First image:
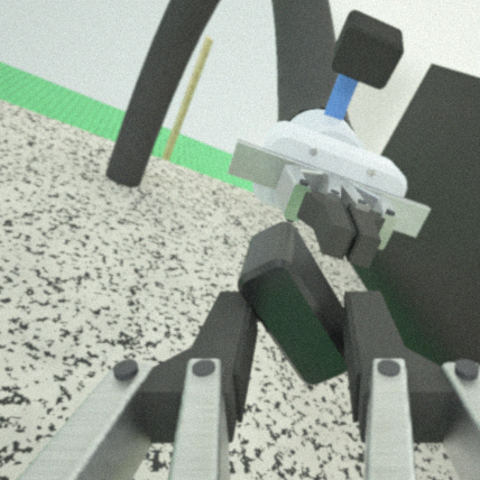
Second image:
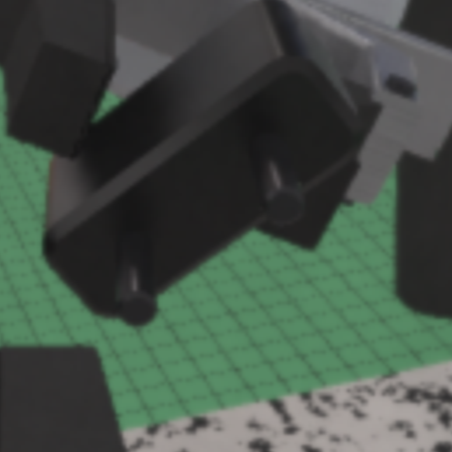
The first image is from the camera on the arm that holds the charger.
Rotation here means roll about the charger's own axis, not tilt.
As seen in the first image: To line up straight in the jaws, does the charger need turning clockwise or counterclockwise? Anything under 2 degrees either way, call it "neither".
clockwise
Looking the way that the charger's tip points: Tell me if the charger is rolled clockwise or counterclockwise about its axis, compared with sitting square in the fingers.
counterclockwise
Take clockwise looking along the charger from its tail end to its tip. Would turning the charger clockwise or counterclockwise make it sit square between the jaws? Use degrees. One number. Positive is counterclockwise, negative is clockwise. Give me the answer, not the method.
-28
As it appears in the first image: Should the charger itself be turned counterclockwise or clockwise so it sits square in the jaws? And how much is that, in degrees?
28 degrees clockwise
